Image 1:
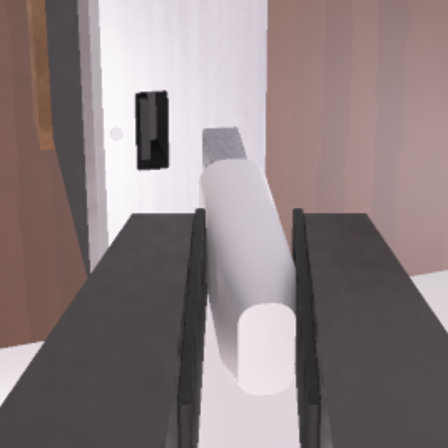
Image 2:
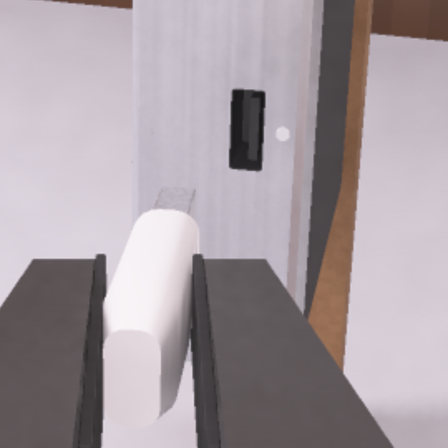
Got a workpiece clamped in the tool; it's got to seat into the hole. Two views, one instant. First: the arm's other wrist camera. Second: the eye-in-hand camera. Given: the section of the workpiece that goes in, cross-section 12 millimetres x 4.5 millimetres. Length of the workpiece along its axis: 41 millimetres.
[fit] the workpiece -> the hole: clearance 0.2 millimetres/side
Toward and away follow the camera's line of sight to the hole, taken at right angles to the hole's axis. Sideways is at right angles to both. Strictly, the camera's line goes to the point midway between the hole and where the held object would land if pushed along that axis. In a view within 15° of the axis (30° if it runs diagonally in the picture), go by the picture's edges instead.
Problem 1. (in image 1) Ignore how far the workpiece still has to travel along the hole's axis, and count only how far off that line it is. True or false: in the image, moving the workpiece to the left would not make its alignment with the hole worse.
True
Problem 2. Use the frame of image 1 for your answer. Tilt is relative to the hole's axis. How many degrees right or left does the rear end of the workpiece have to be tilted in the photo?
6.2° right.
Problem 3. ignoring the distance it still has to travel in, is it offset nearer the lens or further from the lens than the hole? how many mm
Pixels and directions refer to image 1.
nearer the lens, 3 mm
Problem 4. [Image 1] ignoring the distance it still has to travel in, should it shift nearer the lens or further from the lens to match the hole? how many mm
further from the lens, 3 mm
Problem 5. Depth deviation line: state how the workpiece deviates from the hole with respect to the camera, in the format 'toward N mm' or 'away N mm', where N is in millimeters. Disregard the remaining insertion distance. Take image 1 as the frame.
toward 3 mm
